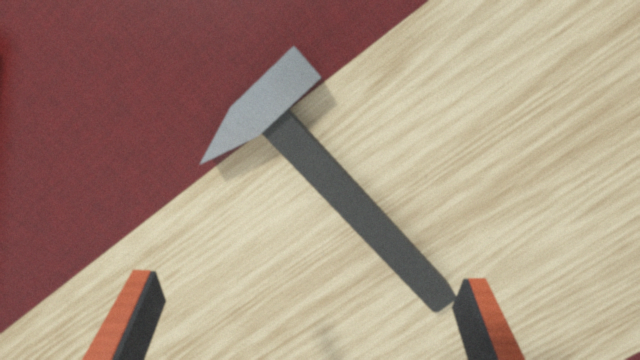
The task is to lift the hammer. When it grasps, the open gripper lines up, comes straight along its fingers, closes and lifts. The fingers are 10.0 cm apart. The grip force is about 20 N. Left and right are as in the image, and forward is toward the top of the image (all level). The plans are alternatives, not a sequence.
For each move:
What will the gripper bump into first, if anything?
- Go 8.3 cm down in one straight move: Nothing
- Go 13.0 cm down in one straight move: The table
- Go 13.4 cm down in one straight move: The table
